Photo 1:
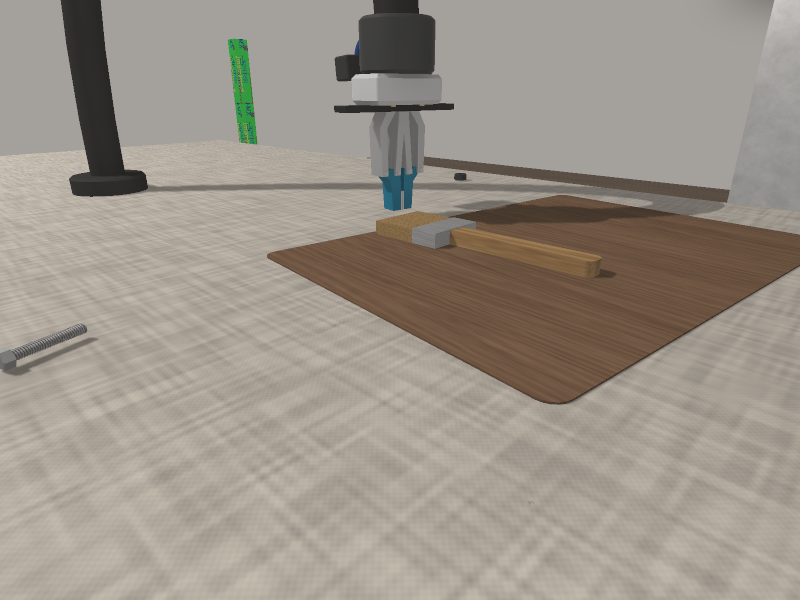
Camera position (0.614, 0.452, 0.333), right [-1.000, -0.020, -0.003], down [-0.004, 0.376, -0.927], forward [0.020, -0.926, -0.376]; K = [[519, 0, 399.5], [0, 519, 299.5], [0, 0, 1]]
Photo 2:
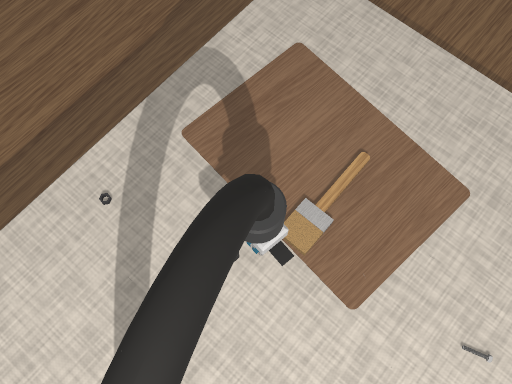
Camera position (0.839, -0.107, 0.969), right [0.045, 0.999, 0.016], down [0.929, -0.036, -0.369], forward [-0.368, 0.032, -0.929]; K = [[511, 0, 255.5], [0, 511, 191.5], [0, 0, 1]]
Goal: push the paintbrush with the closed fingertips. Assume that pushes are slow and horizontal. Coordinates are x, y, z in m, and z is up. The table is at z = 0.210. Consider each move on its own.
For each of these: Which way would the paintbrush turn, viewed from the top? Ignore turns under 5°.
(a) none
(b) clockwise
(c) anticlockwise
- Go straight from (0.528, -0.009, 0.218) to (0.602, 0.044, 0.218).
b
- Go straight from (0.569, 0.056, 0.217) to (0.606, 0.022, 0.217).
b
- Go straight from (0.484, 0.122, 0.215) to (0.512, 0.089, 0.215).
a
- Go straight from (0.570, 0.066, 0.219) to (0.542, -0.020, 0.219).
c
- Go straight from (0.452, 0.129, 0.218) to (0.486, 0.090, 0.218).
a
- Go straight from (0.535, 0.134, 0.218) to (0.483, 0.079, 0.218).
c
